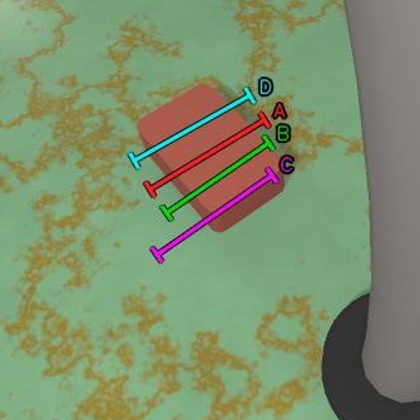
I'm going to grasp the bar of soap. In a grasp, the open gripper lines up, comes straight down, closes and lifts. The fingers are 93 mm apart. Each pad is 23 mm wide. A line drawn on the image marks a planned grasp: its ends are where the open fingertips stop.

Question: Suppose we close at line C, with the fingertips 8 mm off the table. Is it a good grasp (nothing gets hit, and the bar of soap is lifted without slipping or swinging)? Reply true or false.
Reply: false
